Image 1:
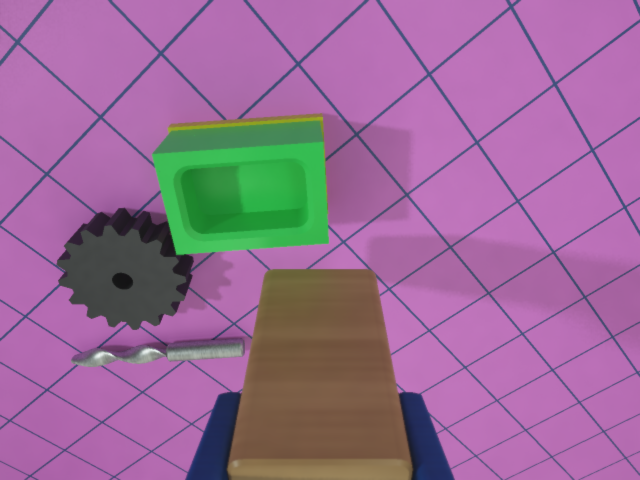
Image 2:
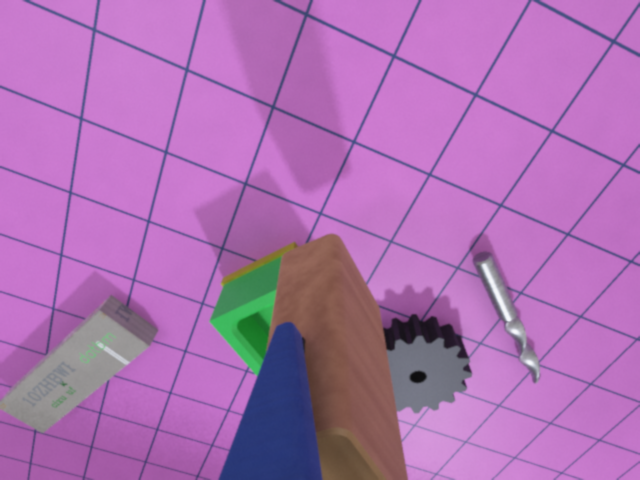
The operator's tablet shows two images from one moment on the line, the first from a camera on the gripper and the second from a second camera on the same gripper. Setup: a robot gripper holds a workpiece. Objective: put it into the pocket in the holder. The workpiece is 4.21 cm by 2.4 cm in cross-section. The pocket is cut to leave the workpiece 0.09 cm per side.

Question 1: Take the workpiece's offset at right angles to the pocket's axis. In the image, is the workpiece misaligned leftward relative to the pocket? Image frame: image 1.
No
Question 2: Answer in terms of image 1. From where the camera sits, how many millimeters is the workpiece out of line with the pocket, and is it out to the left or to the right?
29.0 mm, to the right
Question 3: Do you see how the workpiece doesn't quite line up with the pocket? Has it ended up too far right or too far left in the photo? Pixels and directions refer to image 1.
It's ended up too far right.
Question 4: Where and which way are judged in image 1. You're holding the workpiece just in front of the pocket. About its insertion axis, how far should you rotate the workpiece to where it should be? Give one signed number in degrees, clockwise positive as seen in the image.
-3°
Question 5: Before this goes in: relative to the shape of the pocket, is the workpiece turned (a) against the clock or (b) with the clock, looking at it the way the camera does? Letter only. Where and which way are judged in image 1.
b
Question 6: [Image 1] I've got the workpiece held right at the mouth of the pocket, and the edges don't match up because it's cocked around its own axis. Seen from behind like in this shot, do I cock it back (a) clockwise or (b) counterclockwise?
b
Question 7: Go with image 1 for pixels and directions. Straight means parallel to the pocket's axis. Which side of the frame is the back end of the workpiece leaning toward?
Left
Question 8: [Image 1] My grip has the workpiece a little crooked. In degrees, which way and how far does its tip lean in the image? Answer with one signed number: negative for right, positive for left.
-2°
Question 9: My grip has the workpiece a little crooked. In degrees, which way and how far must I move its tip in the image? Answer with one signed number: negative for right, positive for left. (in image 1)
2°
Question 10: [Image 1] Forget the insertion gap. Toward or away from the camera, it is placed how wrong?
Too far away from the camera
